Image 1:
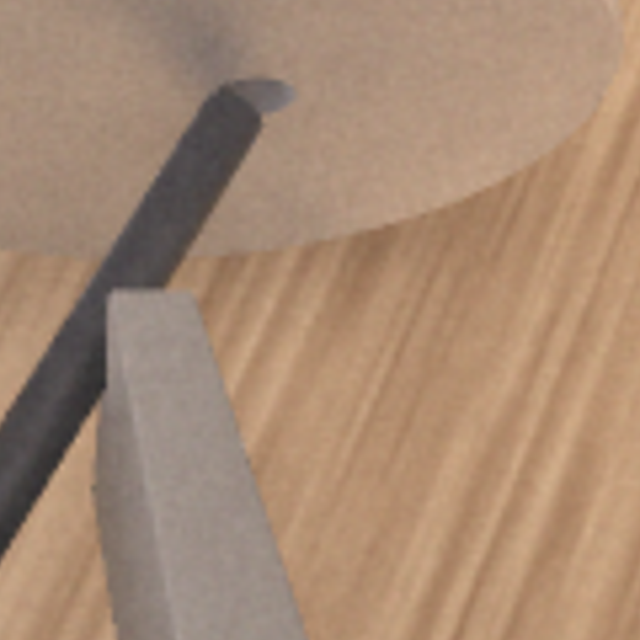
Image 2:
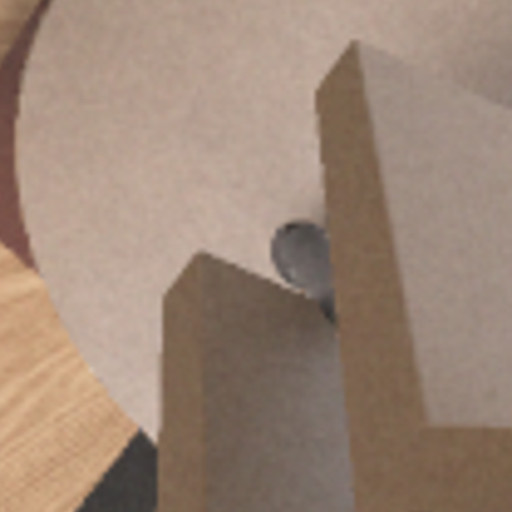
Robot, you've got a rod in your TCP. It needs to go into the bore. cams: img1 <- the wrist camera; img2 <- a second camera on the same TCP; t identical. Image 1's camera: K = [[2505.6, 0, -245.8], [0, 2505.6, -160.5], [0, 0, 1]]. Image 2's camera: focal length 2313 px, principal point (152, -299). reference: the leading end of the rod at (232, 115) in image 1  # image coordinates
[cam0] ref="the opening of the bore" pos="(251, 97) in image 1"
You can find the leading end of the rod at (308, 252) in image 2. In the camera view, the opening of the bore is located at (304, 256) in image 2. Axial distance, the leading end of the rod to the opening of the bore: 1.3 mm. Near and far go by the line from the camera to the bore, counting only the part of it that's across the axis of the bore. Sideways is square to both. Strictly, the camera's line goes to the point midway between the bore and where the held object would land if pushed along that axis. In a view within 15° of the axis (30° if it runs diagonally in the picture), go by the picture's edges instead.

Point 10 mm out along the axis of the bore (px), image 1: (267, 238)
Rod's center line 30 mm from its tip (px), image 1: (24, 452)
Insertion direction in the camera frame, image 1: [0.00, -0.85, 0.53]
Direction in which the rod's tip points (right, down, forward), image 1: [0.53, -0.59, 0.61]
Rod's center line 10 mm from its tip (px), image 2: (325, 271)
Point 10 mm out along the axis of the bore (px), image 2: (255, 314)
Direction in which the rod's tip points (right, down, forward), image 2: [-0.06, 0.10, 0.99]
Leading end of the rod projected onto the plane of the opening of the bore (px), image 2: (314, 244)
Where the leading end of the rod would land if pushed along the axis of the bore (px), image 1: (230, 97)
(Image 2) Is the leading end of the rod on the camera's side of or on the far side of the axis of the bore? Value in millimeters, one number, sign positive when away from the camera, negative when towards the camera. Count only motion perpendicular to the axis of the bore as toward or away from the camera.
-1.4
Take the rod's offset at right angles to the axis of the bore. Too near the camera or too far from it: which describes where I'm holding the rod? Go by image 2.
Too near the camera.
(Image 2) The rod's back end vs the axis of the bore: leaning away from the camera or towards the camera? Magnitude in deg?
Towards, 33°
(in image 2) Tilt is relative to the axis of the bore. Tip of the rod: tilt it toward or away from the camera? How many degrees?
Toward, 33°
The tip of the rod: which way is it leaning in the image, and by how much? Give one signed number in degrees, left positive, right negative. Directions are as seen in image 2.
11°
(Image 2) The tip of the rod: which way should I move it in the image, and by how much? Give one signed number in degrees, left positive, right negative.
-11°
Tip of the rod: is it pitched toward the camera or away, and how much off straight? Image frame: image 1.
Away, 21°
